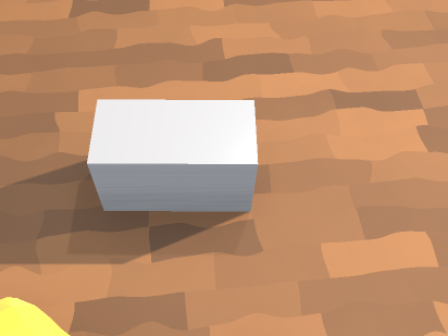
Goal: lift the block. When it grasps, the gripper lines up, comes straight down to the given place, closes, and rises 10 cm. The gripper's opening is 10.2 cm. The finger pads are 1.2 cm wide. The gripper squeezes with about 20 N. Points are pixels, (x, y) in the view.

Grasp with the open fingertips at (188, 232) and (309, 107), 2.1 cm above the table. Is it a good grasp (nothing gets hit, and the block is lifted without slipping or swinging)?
No
